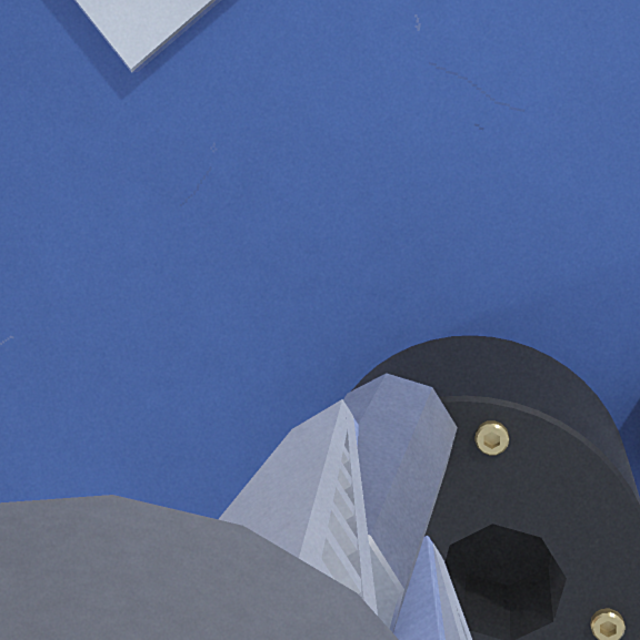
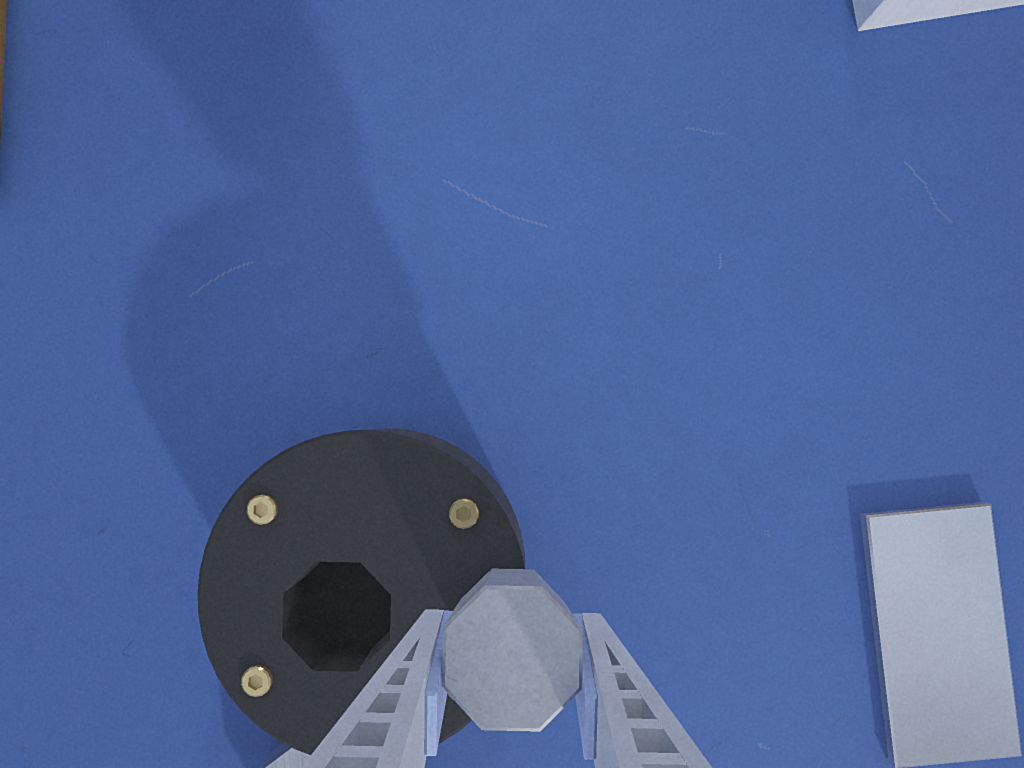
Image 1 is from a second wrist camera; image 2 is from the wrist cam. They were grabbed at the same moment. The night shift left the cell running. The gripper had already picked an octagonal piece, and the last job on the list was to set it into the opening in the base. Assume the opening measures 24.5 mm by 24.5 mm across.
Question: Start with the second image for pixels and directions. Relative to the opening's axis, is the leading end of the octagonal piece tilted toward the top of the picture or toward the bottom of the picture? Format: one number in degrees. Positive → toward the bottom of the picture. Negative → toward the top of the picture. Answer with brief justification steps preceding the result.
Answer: Leading end at (511, 620)
50 mm back along its center line: (512, 653)
If it were straight, that would be at (510, 687)
The difference has a component of 34.2 px toward the top of the picture
At about 6.04 px/mm, that's 34.2 / 6.04 = 5.7 mm
Its rear end leans asin(5.7 / 50) = 7° that way, so its leading end points toward the bottom of the picture
=> +7
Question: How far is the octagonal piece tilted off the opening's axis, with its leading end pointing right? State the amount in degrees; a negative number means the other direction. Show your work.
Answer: Leading end at (511, 620)
50 mm back along its center line: (512, 653)
If it were straight, that would be at (510, 687)
The difference has a component of 1.7 px right
At about 5.96 px/mm, that's 1.7 / 5.96 = 0.3 mm
Its rear end leans asin(0.3 / 50) = 0° that way
=> 0
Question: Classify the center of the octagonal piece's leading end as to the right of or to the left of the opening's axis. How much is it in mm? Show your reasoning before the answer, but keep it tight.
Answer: Leading end at (511, 620), opening at (336, 616)
Gap along the axis ≈ 3.2 mm
Pushed straight in, it lands at (512, 617)
Its miss has a component of 175.5 px right
Scale that way ≈ 4.4 px/mm
Offset = 175.5 / 4.4 = 39.9 mm
=> right, 39.9 mm
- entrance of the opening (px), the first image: (501, 583)
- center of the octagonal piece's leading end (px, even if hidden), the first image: (397, 429)
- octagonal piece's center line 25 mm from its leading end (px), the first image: (369, 491)
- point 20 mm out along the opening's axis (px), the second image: (317, 637)
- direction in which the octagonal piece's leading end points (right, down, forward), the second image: [0.00, 0.16, 0.99]
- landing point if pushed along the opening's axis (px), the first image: (398, 423)
